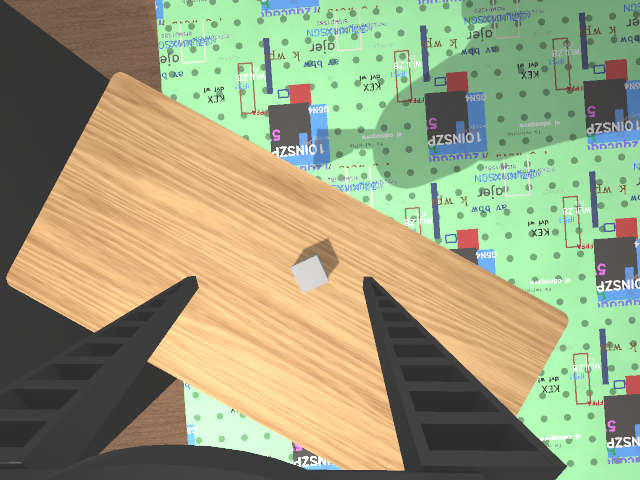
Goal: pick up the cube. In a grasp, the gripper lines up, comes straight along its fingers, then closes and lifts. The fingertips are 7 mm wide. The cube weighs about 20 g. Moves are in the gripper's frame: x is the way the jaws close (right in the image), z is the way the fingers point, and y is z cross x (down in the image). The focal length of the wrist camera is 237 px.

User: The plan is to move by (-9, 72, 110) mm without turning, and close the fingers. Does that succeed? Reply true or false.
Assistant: true

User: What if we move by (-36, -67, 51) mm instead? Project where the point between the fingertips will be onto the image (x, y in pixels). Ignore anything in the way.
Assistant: (223, 132)

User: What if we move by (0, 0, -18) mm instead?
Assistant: (273, 307)
